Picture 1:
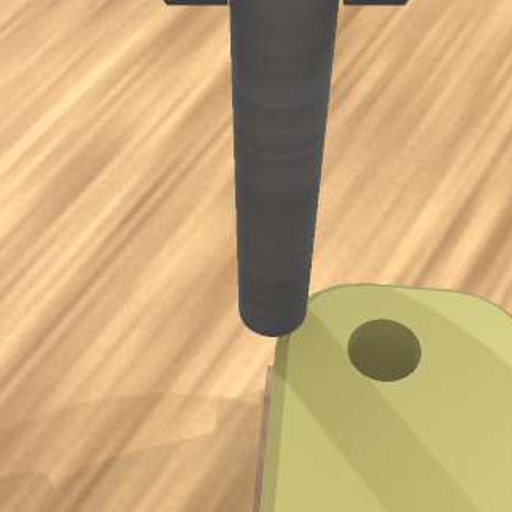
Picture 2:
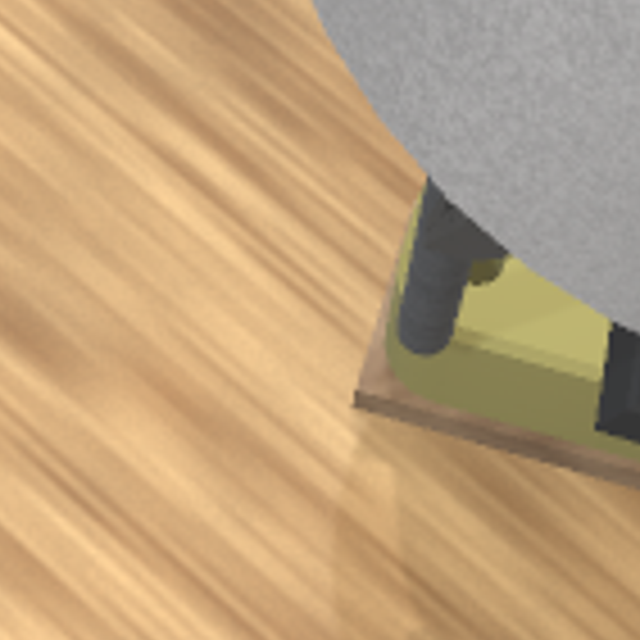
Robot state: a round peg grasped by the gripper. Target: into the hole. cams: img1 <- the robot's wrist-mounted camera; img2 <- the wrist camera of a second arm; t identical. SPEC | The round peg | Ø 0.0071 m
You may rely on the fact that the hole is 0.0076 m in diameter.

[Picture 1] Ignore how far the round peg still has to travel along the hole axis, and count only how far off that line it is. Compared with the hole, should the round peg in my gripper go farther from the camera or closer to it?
It should go closer to the camera.
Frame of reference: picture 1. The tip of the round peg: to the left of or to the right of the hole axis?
left
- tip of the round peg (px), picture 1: [272, 308]
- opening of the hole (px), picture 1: [384, 349]
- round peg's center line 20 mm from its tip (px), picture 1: [278, 164]
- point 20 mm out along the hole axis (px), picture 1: [422, 214]
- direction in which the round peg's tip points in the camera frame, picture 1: [0.00, 0.44, 0.90]
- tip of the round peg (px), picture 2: [424, 329]
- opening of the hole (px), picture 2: [475, 258]
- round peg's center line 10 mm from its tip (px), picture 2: [432, 296]
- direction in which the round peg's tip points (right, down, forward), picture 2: [-0.03, 0.38, 0.93]
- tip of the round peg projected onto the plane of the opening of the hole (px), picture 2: [424, 331]
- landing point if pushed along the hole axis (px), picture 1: [272, 312]
